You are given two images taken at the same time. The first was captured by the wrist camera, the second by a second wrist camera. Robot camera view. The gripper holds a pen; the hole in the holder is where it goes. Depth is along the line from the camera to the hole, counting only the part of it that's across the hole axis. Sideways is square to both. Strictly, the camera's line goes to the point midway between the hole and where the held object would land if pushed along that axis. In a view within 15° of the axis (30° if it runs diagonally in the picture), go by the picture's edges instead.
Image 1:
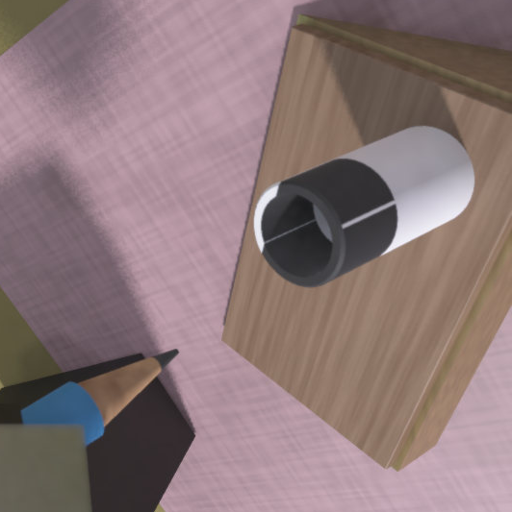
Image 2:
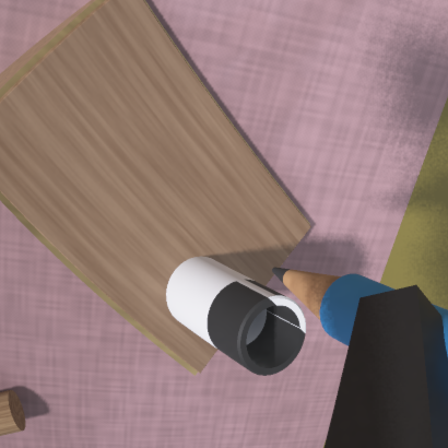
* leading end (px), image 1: (176, 351)
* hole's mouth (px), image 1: (294, 235)
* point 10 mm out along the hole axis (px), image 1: (240, 261)
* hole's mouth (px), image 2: (274, 337)
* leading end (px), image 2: (274, 270)
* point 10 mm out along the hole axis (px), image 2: (310, 357)
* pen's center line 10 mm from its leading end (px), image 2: (313, 289)
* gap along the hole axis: 12.7 mm
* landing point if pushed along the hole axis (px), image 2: (228, 248)
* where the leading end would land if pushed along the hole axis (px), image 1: (239, 319)
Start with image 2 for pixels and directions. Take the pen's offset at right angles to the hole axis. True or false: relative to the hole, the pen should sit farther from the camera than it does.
True
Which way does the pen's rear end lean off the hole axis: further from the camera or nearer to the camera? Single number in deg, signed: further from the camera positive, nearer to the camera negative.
-4
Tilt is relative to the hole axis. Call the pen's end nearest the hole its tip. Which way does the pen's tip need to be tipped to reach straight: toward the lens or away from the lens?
Toward the lens, by 4°.
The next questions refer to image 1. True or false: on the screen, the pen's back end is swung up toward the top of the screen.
False
